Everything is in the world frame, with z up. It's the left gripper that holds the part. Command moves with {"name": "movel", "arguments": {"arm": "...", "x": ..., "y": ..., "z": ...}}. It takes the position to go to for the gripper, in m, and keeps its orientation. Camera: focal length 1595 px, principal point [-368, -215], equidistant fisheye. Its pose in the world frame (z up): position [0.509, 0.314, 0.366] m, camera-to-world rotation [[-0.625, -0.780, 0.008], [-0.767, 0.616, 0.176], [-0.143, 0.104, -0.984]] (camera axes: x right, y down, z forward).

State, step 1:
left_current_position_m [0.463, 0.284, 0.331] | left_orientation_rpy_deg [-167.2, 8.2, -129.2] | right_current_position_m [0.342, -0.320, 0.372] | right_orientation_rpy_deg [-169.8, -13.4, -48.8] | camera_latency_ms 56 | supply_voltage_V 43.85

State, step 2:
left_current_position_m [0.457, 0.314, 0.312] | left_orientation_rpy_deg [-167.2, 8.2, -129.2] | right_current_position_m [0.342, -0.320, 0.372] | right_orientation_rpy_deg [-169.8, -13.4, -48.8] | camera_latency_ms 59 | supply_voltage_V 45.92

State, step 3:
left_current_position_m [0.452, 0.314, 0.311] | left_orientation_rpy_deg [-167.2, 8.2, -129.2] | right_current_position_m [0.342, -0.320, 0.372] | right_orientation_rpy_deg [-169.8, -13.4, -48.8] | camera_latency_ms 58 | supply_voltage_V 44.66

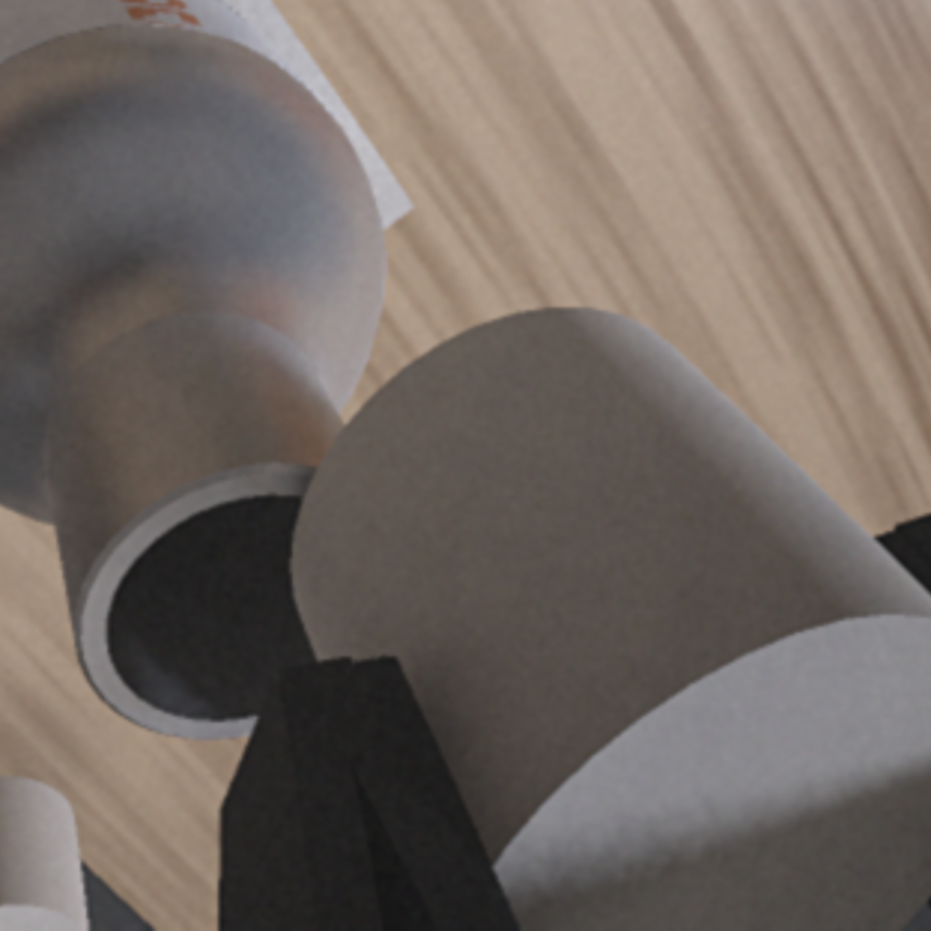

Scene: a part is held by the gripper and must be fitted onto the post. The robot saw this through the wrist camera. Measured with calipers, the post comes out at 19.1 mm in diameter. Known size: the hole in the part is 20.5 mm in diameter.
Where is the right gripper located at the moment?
[0.342, -0.320, 0.372]
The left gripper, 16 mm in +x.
{"name": "movel", "arguments": {"arm": "left", "x": 0.468, "y": 0.314, "z": 0.311}}
